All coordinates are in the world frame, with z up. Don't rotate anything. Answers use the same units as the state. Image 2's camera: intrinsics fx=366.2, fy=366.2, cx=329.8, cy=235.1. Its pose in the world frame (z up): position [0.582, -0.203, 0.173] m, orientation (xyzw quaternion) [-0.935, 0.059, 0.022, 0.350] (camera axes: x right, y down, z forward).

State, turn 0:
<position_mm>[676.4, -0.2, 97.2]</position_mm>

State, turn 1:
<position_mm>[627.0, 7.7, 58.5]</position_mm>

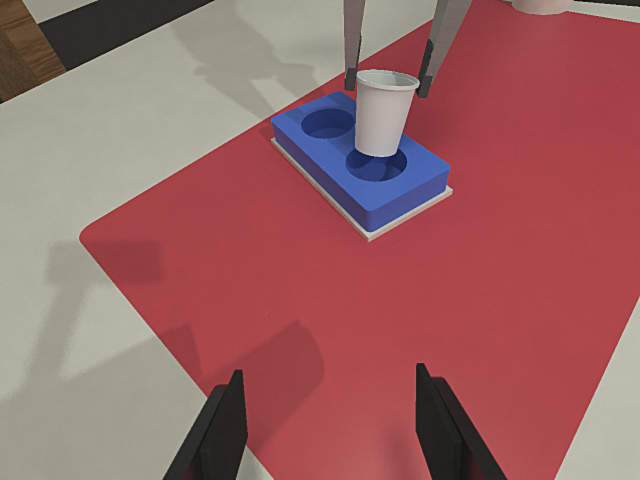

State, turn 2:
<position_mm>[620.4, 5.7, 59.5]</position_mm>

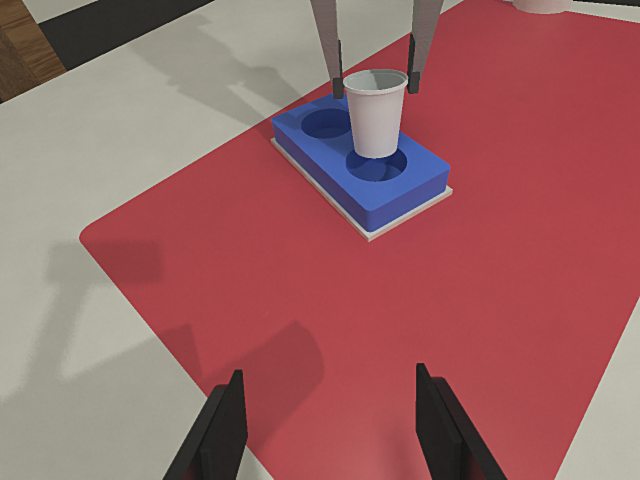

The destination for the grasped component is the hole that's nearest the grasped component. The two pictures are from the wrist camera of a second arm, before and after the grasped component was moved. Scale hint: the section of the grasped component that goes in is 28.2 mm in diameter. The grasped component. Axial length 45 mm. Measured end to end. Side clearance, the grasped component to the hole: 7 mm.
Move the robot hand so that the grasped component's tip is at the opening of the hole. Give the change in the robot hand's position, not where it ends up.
[-0.3, -3.5, -8.5]
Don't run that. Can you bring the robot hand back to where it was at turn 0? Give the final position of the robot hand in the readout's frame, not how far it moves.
[676.4, -0.2, 97.2]
